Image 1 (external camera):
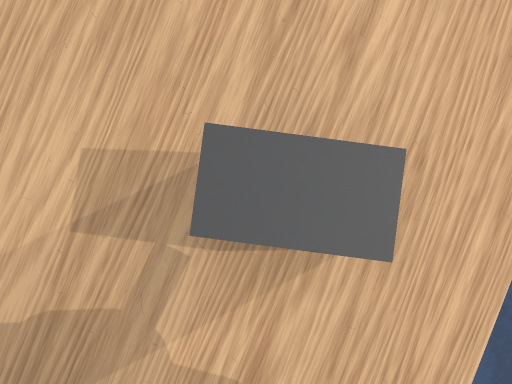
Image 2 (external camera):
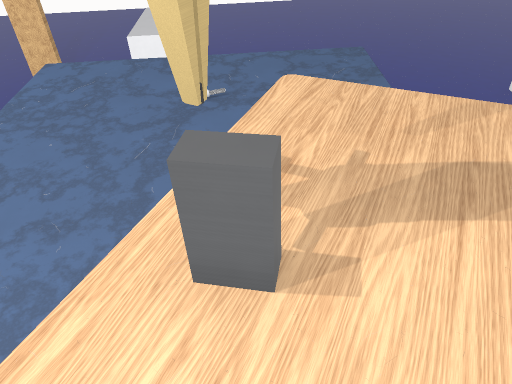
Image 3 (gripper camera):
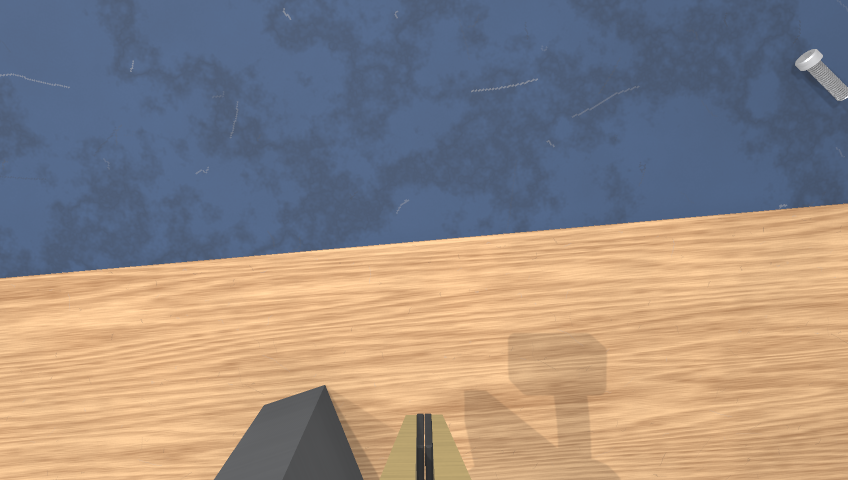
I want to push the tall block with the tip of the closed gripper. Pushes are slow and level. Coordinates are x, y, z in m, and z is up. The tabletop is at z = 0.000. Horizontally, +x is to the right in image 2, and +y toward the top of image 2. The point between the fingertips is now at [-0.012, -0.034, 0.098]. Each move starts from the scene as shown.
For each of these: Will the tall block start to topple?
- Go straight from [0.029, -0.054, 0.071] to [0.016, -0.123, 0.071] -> Yes
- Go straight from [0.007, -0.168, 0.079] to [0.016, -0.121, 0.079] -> Yes
